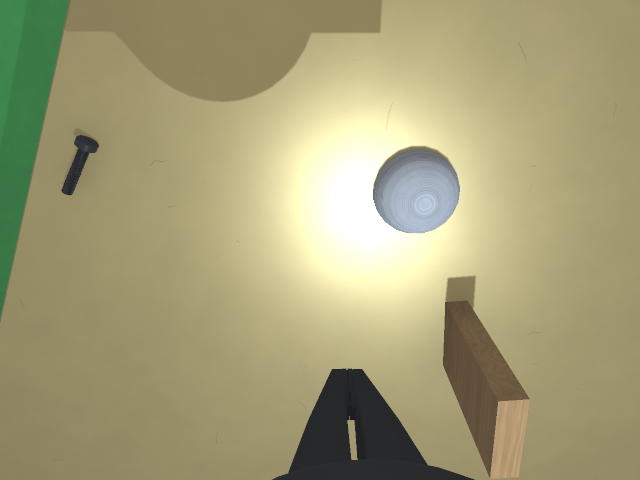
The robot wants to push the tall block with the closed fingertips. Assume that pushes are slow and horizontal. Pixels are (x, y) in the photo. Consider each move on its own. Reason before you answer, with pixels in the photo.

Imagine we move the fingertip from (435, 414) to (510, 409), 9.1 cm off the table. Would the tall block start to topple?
Center of mass: (477, 378)
The push is 9.1 cm up, and the edge of the base is 1.0 cm past the center of mass.
Tipping takes table friction over about 0.1, and most tables have more.
Answer: Yes

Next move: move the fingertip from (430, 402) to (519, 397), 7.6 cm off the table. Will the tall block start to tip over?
Center of mass: (477, 378)
The push is 7.6 cm up, and the edge of the base is 1.0 cm past the center of mass.
Tipping takes table friction over about 0.1, and most tables have more.
Answer: Yes.
